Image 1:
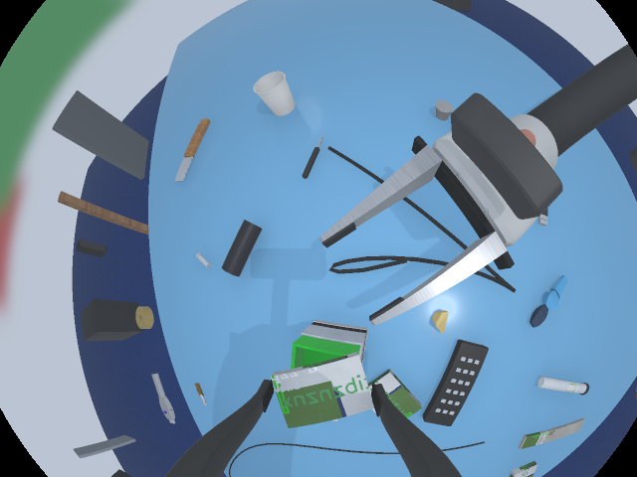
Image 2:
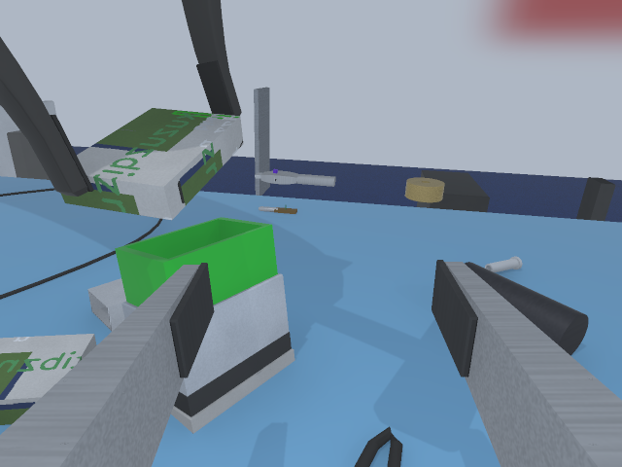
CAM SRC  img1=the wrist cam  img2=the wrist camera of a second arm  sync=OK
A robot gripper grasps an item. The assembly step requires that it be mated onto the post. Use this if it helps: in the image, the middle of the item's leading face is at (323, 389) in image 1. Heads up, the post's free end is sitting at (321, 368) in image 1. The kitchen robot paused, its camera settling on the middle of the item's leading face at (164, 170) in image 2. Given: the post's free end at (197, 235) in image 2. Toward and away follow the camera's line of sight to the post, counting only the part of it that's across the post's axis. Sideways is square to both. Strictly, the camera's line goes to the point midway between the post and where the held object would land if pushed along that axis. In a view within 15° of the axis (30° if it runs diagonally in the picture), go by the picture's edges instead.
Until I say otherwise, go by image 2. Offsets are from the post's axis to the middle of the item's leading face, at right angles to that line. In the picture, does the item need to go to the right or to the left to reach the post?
It needs to go to the right.
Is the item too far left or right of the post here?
left
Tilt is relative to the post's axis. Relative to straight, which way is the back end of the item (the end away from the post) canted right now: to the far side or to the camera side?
Camera side
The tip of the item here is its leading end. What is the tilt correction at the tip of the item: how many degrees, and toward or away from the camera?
20.7° toward the camera
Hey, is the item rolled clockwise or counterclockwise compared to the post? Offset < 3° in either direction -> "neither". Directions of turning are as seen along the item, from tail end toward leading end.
Counterclockwise
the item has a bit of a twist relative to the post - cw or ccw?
ccw
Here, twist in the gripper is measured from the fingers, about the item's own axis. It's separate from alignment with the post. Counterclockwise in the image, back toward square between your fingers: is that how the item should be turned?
No
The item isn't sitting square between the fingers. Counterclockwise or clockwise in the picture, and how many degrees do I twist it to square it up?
Clockwise, 17.8°
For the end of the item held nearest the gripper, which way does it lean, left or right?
left
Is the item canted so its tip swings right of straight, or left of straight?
Right
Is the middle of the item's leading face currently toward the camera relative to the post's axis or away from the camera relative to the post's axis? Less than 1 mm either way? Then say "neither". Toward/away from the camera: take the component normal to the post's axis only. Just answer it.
Toward
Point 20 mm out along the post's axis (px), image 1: (313, 380)
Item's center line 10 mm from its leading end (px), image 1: (323, 393)
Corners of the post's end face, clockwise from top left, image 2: (114, 248), (220, 217), (272, 224), (163, 262)
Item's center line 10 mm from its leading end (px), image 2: (158, 145)
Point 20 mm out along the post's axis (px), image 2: (188, 186)
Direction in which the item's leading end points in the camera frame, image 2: [0.01, 0.80, 0.60]
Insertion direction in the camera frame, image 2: [0.08, 0.96, 0.28]
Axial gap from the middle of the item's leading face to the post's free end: 28 mm
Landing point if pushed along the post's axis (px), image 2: (177, 242)
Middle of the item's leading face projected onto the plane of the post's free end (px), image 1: (332, 371)
